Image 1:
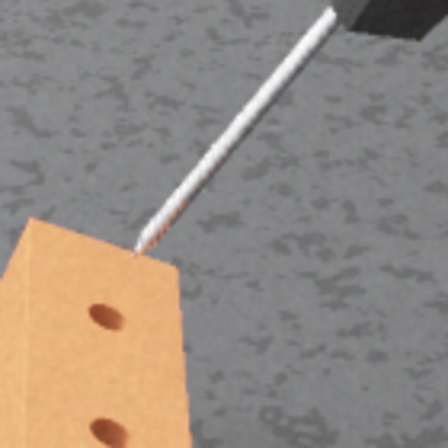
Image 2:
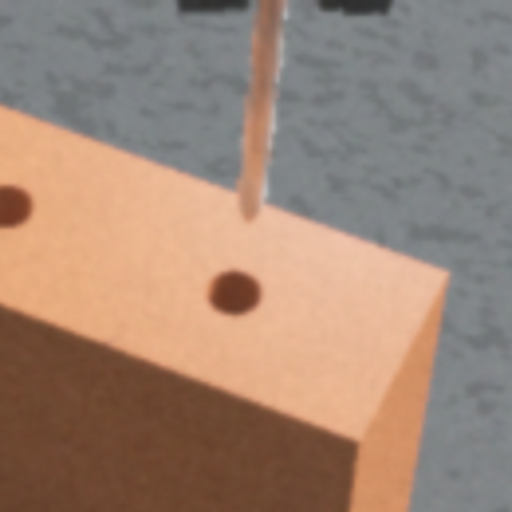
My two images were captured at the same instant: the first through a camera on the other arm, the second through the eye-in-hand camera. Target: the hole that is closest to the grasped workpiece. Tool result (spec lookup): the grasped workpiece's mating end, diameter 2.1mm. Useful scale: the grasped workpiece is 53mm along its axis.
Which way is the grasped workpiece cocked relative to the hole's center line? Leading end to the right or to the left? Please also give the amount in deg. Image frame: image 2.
Left, 1°
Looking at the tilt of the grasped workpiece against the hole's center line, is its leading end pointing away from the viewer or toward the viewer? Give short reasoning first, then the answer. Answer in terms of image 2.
If it were straight, the grasped workpiece would be seen about 43° from end-on
It's seen about 26° from end-on
Its tail end leans 43 - 26 = 17° toward the viewer, so its leading end points away from the viewer
Answer: Away
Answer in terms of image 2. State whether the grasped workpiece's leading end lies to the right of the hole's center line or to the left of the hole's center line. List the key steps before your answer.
Leading end at (248, 222), hole at (234, 293)
Gap along the axis ≈ 7.8 mm
Pushed straight in, it lands at (244, 295)
Its miss has a component of 10.6 px to the right
Scale that way ≈ 12.32 px/mm
Offset = 10.6 / 12.32 = 0.9 mm
Answer: Right
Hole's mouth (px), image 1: (107, 317)
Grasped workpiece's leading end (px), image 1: (133, 257)
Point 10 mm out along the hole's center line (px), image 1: (143, 246)
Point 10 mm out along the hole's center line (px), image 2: (238, 198)
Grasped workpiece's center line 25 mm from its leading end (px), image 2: (268, 39)
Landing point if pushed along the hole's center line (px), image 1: (105, 312)
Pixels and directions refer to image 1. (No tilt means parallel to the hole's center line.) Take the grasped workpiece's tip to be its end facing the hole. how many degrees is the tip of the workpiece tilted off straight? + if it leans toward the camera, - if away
+12°
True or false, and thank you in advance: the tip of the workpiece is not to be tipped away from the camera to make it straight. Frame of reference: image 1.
False
